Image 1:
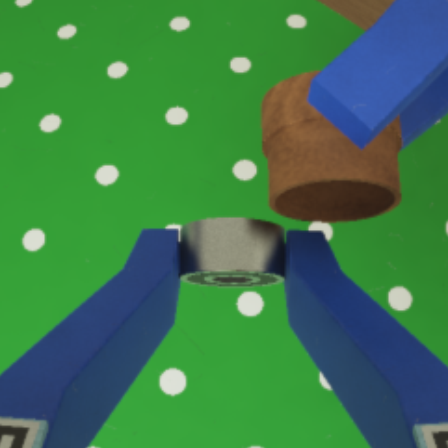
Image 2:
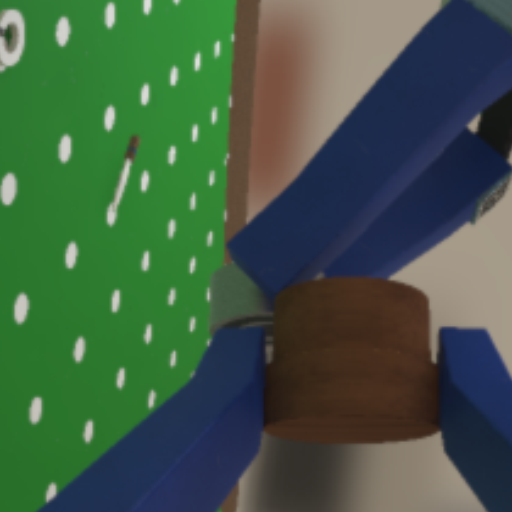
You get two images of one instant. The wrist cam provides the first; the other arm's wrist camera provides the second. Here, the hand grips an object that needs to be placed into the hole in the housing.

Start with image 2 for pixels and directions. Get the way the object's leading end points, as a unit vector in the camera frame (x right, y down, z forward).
[0.05, 0.96, -0.26]
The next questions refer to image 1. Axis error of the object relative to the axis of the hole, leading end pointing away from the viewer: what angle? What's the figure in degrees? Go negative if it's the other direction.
-3
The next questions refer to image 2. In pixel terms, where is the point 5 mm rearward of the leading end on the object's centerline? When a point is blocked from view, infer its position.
(268,311)
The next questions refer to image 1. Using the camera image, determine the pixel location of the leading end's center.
(232,231)
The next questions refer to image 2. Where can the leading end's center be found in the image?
(268,331)
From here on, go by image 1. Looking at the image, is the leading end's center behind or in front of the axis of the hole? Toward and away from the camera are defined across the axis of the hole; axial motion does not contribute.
Behind
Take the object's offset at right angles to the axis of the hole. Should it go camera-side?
Yes.
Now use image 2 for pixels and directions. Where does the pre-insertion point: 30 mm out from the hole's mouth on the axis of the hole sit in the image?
(351,176)
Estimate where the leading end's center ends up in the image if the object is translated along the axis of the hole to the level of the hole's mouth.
(268,337)
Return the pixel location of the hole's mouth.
(351,304)
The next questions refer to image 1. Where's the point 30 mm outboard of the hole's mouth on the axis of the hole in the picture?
(339,326)
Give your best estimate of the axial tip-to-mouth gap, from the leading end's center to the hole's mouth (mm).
2
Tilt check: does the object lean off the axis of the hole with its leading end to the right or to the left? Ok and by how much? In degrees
0 degrees
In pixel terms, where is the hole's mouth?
(335,202)
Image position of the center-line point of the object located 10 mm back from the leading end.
(232,267)
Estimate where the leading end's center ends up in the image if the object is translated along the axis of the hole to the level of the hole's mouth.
(232,225)
